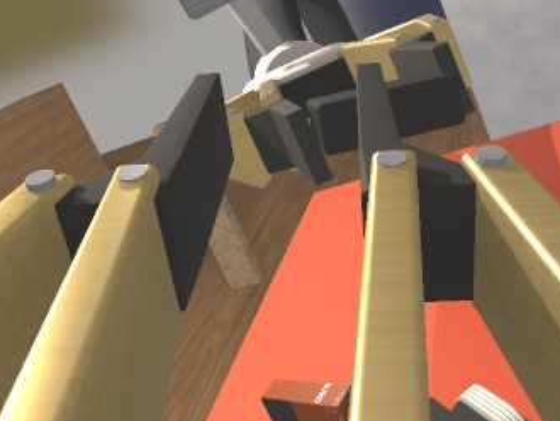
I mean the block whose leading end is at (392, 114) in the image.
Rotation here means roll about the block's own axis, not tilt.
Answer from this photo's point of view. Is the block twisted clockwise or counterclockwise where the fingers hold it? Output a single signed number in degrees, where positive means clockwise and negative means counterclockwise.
12
